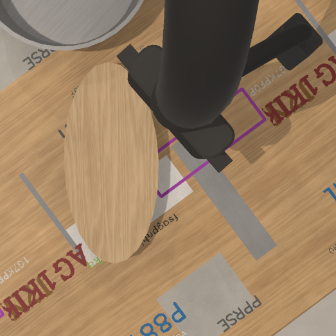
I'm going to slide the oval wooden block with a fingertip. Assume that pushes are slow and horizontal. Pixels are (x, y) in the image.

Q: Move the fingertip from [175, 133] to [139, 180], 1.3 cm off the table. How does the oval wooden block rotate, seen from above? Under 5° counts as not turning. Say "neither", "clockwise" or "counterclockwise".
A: clockwise

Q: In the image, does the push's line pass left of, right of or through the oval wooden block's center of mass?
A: Right of it

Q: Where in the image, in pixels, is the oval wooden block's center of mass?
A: [111, 162]
